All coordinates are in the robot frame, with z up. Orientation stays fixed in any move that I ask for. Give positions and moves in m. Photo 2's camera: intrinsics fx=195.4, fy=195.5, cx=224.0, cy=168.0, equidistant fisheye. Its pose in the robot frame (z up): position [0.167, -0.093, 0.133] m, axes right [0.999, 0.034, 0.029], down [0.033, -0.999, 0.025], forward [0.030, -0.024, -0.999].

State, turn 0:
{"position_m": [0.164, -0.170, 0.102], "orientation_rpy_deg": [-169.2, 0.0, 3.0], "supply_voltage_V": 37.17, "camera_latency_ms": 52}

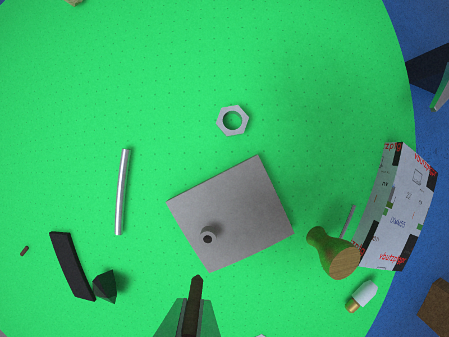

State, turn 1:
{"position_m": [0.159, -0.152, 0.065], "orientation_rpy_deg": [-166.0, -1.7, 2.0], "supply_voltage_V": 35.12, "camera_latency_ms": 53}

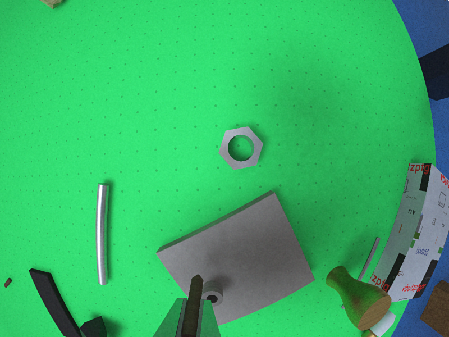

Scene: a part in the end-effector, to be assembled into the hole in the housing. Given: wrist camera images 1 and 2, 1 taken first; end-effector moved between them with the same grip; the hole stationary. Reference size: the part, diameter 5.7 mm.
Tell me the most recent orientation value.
[-166.0, -1.7, 2.0]

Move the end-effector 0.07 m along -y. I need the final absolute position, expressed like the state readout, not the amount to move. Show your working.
Now at [0.159, -0.152, 0.065]
Move by [0.000, -0.070, 0.000]
x: 0.159 + 0.000 = 0.159
y: -0.152 - 0.070 = -0.222
z: 0.065 + 0.000 = 0.065
So: [0.159, -0.222, 0.065]

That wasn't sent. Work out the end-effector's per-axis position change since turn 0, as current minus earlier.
[-0.005, 0.018, -0.037]
